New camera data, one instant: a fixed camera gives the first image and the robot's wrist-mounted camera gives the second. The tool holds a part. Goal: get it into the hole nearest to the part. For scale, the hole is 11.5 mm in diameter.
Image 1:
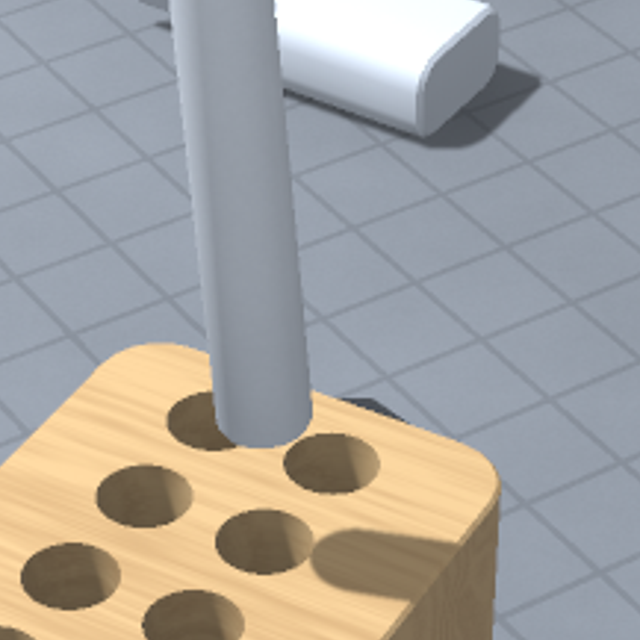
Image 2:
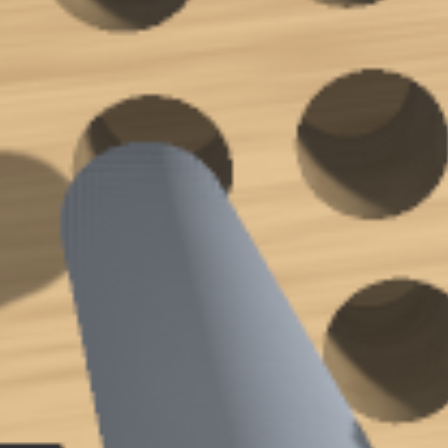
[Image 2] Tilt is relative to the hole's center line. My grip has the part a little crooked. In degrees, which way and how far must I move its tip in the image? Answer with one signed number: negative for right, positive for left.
-6°
